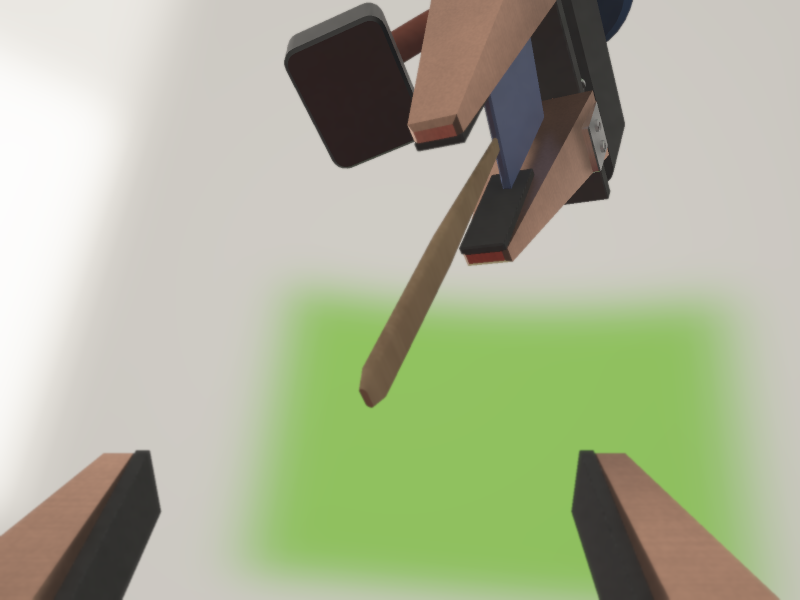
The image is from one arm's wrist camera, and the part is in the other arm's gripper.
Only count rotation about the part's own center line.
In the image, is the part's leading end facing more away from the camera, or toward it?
Toward
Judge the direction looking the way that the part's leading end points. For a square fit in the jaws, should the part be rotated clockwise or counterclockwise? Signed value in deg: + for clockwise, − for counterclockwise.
7
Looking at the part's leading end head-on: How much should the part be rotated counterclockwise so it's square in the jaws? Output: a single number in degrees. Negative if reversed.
7
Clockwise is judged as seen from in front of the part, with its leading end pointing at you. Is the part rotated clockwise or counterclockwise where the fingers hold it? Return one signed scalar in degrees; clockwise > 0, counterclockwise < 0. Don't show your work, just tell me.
7
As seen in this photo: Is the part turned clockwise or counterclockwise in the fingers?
Clockwise
